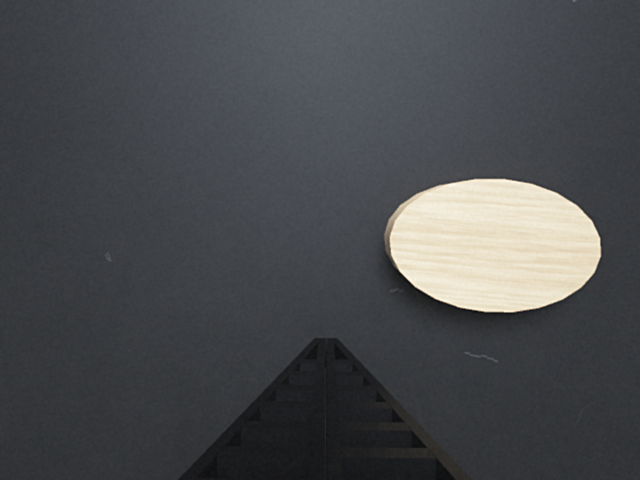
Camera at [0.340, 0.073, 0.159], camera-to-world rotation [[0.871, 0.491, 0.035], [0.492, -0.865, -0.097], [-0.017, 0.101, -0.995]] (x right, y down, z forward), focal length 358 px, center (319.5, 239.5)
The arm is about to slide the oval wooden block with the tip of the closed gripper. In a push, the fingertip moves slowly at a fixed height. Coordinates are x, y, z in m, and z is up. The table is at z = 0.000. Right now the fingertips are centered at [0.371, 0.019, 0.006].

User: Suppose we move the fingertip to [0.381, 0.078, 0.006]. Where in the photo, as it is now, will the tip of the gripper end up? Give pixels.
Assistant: [416, 239]

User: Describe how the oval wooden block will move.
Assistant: It slides, and turns clockwise by about 15° (seen from above).

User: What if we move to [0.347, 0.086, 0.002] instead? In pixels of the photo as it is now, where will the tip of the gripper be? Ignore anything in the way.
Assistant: [354, 185]

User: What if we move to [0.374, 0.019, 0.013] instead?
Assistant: [332, 354]
